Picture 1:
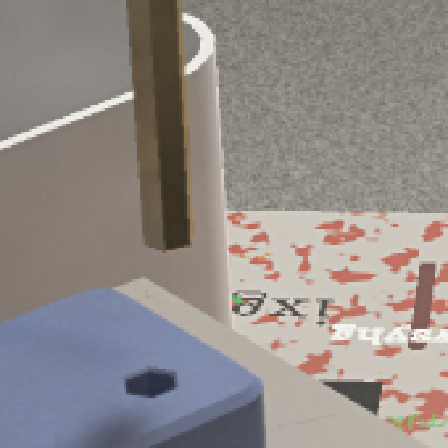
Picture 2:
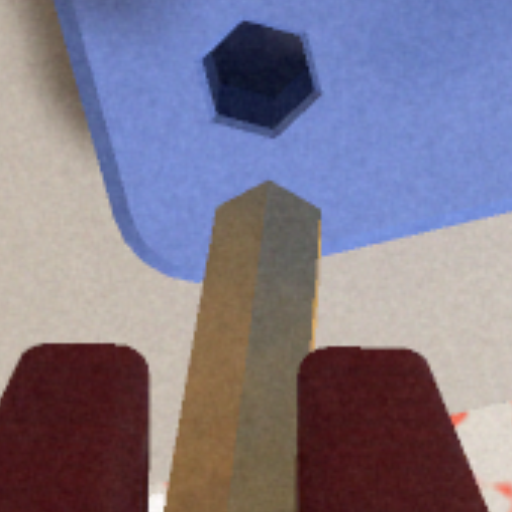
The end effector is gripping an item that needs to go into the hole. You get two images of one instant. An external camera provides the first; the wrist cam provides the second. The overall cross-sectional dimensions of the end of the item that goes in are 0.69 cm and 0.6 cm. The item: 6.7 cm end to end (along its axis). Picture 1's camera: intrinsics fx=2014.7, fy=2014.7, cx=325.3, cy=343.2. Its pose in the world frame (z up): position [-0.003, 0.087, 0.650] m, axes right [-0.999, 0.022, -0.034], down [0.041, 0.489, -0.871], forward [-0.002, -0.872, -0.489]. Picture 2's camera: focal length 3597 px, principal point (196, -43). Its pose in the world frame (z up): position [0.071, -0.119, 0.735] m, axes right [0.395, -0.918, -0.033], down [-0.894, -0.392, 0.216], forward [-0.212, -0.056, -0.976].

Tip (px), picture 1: (169, 241)
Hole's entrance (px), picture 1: (149, 382)
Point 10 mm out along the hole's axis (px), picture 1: (143, 314)
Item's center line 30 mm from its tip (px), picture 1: (155, 15)
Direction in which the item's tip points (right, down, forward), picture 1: [0.02, 0.86, 0.50]
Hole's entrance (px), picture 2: (258, 76)
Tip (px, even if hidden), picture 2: (268, 234)
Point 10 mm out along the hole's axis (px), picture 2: (255, 118)
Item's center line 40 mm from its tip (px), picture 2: (237, 494)
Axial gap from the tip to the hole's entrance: 18.8 mm
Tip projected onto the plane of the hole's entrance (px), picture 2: (272, 147)
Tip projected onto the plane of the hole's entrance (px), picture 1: (179, 370)

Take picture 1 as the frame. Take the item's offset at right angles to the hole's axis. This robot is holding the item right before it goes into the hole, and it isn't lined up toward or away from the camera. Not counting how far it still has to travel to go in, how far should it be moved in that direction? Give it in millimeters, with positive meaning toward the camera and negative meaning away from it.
+2.3 mm

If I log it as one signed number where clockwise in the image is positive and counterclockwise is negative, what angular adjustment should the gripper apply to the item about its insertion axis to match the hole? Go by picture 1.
-15°

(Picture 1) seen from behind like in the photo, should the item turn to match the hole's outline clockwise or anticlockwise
anticlockwise

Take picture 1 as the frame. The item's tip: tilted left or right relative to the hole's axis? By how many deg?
Left, 1 degree

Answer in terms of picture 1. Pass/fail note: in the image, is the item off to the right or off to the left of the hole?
Off to the right

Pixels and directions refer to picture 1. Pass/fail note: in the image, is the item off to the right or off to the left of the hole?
Off to the right

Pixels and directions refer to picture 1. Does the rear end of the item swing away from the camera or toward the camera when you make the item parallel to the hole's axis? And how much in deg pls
Away, 1 degree

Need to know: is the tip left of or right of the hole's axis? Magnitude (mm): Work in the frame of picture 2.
Right, 0.9 mm
